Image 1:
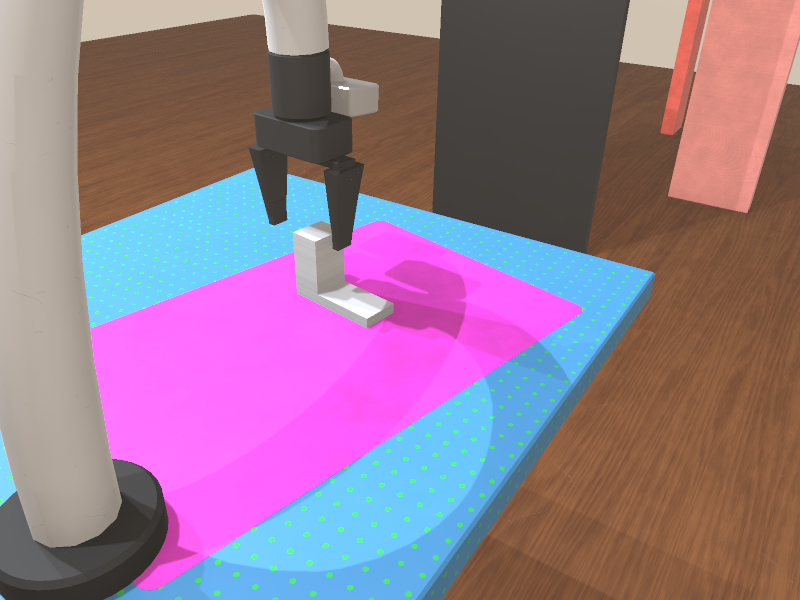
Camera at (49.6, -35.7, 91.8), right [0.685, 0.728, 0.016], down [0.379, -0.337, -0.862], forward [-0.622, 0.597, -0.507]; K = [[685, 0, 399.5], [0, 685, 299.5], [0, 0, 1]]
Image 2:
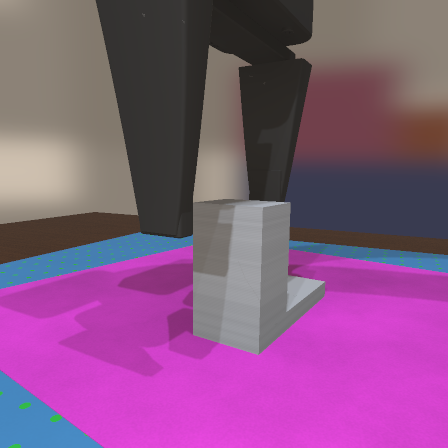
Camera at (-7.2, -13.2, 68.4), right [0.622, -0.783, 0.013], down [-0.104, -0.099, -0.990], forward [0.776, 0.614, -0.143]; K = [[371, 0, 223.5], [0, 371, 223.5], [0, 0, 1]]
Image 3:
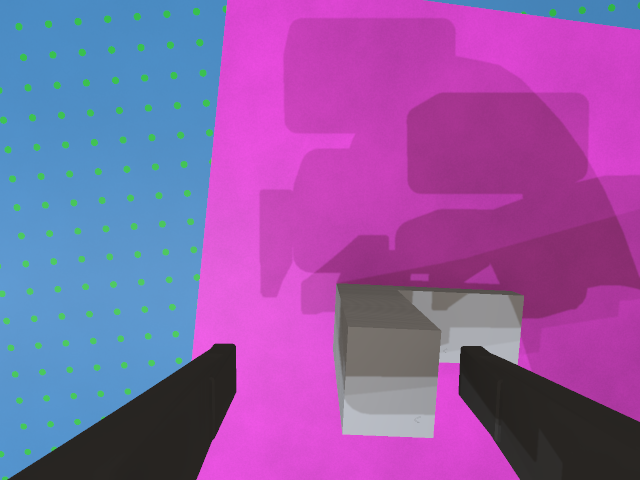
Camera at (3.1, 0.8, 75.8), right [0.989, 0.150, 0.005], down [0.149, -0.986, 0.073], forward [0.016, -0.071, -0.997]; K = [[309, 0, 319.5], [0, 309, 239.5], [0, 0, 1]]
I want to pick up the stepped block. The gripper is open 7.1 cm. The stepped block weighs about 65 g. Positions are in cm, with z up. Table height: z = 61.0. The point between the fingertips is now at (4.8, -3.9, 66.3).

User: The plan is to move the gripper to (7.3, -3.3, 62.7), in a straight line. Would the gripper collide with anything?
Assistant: No

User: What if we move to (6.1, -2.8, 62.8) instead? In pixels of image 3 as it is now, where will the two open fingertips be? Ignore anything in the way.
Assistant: (292, 308) and (456, 309)

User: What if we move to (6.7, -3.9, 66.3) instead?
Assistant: (294, 377) and (516, 378)

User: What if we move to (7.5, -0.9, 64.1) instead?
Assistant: (332, 275) and (515, 277)

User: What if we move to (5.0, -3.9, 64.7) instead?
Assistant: (253, 347) and (443, 349)

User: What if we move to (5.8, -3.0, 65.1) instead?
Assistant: (276, 333) and (474, 335)
